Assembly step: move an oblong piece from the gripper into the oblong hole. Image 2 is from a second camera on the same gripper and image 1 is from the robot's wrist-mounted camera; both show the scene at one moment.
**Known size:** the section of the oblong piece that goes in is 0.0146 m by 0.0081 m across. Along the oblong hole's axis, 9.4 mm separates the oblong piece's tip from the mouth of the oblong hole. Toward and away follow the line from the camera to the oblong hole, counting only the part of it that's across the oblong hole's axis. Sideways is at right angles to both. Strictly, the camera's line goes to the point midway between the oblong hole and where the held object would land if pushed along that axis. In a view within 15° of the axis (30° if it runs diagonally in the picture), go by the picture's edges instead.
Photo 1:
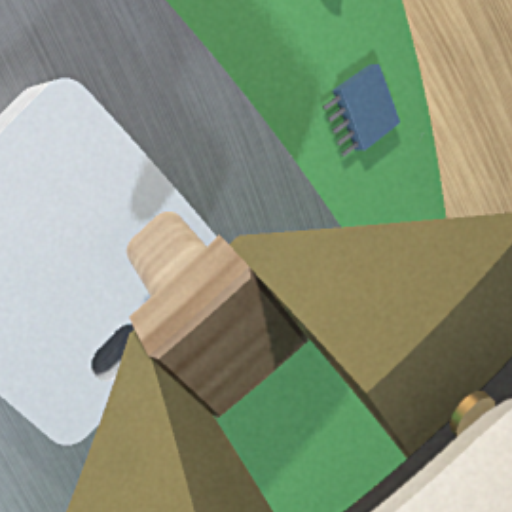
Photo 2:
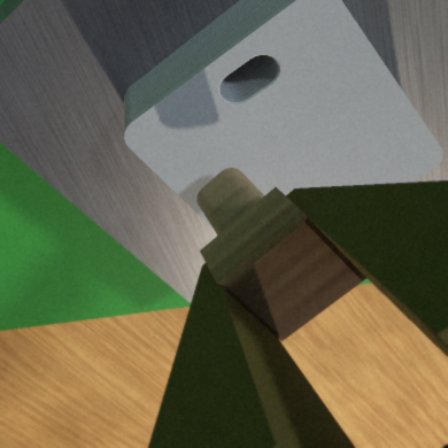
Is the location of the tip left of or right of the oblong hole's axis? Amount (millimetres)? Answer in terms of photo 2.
left, 15.4 mm

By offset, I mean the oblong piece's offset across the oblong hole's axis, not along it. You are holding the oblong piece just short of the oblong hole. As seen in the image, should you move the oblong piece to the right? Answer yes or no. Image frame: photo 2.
Yes

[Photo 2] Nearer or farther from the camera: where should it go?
nearer

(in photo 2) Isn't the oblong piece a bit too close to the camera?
No

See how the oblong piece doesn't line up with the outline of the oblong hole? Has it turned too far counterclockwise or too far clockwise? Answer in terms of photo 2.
counterclockwise

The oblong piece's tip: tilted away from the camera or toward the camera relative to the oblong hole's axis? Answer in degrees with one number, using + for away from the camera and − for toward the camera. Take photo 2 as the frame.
11

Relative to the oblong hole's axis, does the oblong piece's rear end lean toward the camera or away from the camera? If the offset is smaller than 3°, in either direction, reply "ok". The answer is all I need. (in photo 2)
toward

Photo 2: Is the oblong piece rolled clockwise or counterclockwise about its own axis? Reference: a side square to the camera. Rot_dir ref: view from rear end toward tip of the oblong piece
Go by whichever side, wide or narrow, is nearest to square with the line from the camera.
counterclockwise

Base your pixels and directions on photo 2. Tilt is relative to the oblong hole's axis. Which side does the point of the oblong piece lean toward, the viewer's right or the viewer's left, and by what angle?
The viewer's left, 12°

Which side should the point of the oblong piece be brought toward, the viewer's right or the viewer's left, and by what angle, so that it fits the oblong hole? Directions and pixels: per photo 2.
The viewer's right, 12°
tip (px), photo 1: [155, 239]
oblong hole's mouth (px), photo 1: [119, 352]
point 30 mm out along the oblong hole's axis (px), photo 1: [176, 399]
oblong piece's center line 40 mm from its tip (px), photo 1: [226, 338]
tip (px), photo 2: [220, 189]
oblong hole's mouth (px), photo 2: [248, 80]
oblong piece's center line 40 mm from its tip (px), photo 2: [285, 272]
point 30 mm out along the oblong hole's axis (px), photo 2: [279, 145]
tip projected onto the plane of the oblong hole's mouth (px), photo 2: [215, 169]
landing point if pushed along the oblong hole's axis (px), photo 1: [137, 232]
